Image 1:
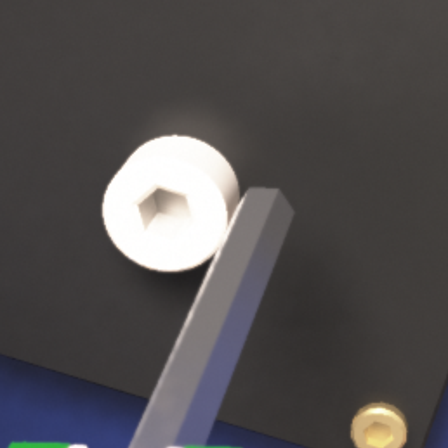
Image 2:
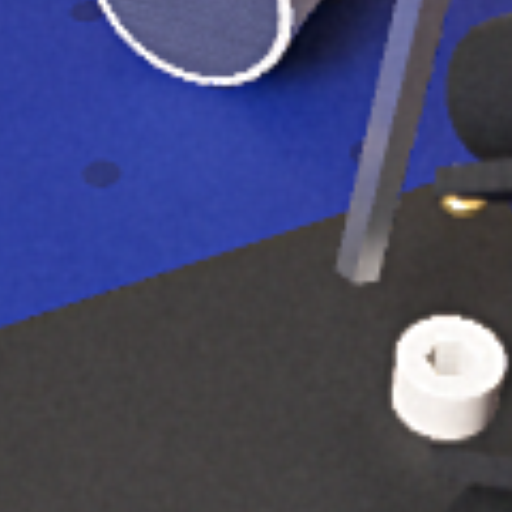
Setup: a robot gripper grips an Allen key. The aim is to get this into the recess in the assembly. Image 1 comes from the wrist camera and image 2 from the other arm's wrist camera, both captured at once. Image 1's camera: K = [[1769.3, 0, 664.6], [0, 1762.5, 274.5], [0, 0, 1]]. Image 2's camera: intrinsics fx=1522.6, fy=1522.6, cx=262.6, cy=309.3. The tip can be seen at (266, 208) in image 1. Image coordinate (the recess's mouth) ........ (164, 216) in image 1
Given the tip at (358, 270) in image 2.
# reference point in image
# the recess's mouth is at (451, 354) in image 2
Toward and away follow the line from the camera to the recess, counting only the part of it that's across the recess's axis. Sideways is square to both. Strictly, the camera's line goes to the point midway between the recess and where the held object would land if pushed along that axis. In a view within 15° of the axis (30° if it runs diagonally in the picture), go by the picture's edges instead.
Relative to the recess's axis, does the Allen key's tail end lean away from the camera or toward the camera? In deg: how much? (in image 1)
away, 8°
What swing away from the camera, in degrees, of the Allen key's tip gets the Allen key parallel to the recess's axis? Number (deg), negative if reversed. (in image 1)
8
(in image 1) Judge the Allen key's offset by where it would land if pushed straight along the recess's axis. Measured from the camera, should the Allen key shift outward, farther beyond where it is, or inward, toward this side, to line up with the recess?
Outward
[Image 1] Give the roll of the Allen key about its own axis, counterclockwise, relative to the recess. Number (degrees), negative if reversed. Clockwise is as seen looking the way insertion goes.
18
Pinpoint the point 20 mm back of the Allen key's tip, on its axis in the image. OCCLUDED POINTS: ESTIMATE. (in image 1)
(222, 312)
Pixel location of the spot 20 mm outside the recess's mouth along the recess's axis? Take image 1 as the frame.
(118, 289)
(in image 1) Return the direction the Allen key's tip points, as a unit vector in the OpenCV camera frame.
[-0.01, -0.49, 0.87]
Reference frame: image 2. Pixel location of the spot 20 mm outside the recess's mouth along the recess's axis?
(471, 230)
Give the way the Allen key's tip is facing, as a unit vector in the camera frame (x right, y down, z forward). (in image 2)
[-0.13, 0.72, 0.68]
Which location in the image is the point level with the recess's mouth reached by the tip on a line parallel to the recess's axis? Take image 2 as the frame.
(354, 318)
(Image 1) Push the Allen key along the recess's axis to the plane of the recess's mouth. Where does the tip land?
(278, 182)
